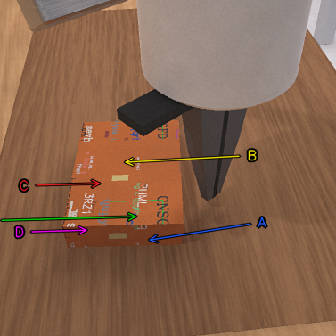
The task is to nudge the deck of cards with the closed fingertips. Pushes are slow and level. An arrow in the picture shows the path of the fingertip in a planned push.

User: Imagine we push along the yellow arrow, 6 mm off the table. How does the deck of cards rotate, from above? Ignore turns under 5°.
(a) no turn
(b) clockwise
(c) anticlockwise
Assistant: c
